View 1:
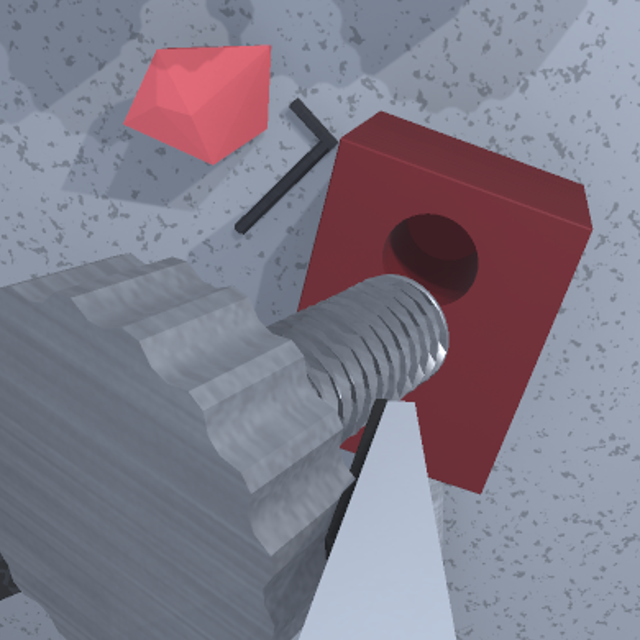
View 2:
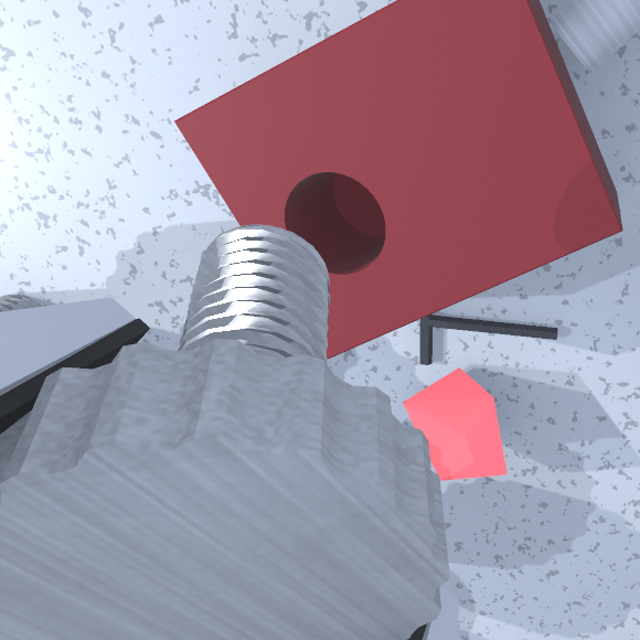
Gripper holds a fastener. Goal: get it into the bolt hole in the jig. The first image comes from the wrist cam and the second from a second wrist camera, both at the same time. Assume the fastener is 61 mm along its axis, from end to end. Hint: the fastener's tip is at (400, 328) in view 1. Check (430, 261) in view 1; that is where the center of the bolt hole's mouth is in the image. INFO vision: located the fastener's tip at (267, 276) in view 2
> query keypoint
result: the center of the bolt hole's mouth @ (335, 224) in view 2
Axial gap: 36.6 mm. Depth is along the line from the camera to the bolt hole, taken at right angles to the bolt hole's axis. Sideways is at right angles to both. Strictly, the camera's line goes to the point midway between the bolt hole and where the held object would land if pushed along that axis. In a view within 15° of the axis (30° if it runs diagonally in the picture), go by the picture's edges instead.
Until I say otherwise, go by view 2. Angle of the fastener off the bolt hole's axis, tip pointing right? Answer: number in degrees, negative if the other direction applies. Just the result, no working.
-13
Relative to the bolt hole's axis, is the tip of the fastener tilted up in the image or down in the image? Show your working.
Tip at (267, 276)
50 mm back along its center line: (232, 518)
If it were straight, that would be at (81, 415)
The difference has a component of 122.9 px down in the image
At about 8.2 px/mm, that's 122.9 / 8.2 = 15.0 mm
Its tail end leans asin(15.0 / 50) = 17° that way, so its tip points up in the image
So: Up
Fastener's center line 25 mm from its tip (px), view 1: (308, 382)
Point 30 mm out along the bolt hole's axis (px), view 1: (407, 313)
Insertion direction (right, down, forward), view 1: [0.08, -0.43, 0.90]
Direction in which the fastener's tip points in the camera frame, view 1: [0.44, -0.35, 0.83]
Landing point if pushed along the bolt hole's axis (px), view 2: (335, 224)
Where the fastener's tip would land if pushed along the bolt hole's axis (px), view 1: (430, 261)
